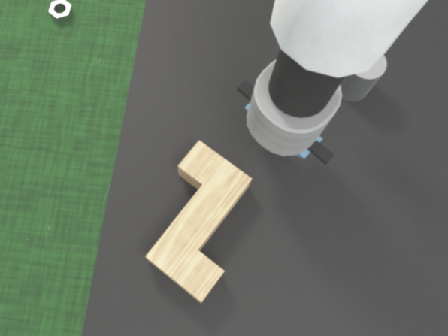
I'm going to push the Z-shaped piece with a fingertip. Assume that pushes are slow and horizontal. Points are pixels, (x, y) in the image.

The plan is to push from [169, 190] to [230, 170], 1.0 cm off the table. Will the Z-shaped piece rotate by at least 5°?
Yes.

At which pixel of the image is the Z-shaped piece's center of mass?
[199, 219]

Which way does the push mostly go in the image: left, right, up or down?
right
